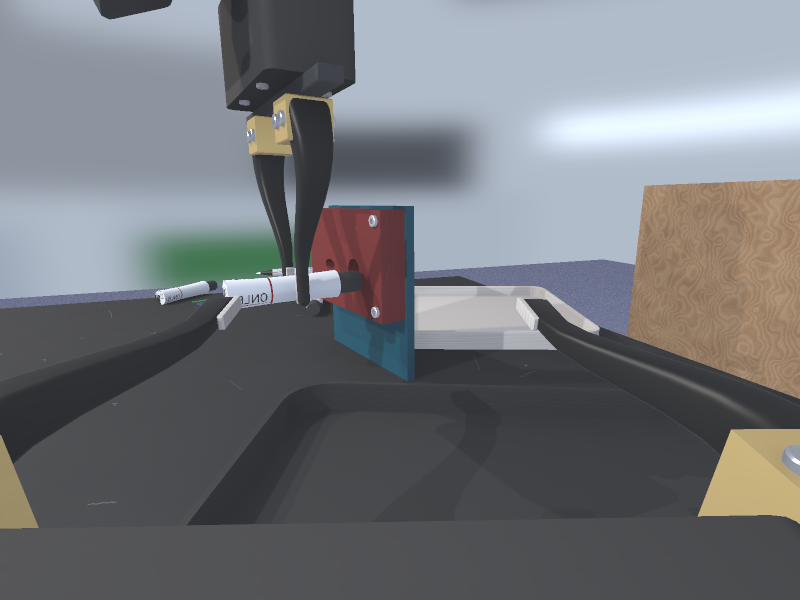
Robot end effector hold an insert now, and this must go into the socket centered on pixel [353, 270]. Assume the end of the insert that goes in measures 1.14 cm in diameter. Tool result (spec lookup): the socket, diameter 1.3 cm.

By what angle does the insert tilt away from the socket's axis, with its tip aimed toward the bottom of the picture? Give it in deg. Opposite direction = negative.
1
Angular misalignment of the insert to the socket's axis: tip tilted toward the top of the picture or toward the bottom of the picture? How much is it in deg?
down, 1 degree
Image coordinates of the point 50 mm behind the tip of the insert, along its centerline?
(265, 291)
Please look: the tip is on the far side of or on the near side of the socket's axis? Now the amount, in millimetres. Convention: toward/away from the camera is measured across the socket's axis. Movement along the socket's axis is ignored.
near side, 8.7 mm
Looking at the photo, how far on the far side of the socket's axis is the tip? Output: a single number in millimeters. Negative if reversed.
-8.7
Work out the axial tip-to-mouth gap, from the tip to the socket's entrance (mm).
2.8 mm
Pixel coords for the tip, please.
(358, 281)
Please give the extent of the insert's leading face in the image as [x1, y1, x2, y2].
[353, 271, 362, 290]
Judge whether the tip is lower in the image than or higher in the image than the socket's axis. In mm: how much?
lower, 6.2 mm
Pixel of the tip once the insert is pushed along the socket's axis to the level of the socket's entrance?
(362, 280)
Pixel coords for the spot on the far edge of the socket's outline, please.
(348, 270)
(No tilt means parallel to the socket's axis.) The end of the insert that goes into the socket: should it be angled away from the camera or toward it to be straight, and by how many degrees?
Away from the camera, 3°
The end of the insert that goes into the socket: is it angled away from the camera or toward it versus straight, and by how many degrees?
Toward the camera, 3°
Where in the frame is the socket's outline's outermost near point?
(359, 269)
